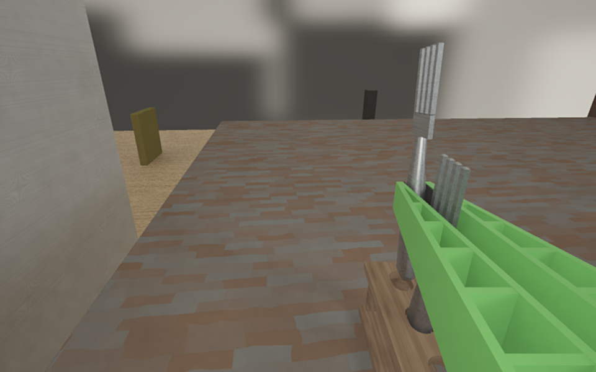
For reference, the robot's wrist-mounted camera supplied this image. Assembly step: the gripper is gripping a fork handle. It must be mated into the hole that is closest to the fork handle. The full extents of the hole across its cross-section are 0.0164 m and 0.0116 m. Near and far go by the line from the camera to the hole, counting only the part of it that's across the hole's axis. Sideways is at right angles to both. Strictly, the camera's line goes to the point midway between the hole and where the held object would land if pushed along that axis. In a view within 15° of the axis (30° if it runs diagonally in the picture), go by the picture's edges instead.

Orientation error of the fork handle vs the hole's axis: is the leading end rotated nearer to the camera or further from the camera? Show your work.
Leading end at (405, 276)
50 mm back along its center line: (415, 188)
If it were straight, that would be at (421, 191)
The difference has a component of 2.1 px further from the camera
At about 0.74 px/mm, that's 2.1 / 0.74 = 2.8 mm
Its back end leans asin(2.8 / 50) = 3° that way, so its leading end points nearer to the camera
Answer: nearer
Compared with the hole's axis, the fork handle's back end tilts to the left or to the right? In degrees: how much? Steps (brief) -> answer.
Leading end at (405, 276)
50 mm back along its center line: (415, 188)
If it were straight, that would be at (421, 191)
The difference has a component of 6.2 px to the left
At about 2.25 px/mm, that's 6.2 / 2.25 = 2.8 mm
Its back end leans asin(2.8 / 50) = 3° that way, so its leading end points to the right
Answer: left, 3 degrees
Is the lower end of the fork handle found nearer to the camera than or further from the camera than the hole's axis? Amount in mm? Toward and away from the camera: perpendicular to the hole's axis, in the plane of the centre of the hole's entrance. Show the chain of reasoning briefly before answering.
Leading end at (405, 276), hole at (401, 280)
Gap along the axis ≈ 6.2 mm
Pushed straight in, it lands at (403, 285)
Its miss has a component of 4.3 px nearer to the camera
Scale that way ≈ 1.14 px/mm
Offset = 4.3 / 1.14 = 3.8 mm
Answer: nearer, 3.8 mm
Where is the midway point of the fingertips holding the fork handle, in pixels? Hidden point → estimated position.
(411, 195)
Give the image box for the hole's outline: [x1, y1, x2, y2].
[389, 271, 413, 290]
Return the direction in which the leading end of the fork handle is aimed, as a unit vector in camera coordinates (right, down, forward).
[0.02, 0.95, 0.30]
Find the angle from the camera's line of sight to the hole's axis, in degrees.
53 degrees
